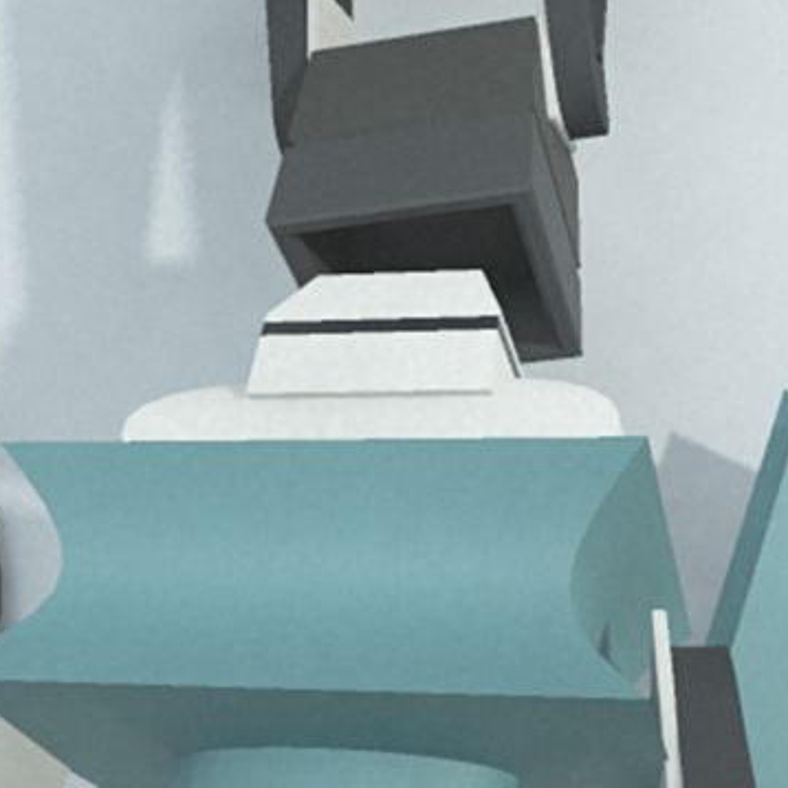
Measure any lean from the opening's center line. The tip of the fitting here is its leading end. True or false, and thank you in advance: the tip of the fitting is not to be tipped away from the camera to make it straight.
False

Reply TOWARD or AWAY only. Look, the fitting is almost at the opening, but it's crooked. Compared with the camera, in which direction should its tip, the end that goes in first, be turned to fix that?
AWAY

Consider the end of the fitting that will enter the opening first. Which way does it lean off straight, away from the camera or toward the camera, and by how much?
Toward the camera, 8.4°

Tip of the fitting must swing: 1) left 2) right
1

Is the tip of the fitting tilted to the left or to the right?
The tip is tilted to the right.

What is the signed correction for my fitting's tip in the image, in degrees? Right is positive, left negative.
-2.0°

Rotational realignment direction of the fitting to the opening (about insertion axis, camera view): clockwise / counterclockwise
counterclockwise

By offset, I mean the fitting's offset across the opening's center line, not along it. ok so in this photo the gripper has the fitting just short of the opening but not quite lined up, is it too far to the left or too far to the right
too far to the left

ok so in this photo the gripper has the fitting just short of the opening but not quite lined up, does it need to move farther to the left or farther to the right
farther to the right

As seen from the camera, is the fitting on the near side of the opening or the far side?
near
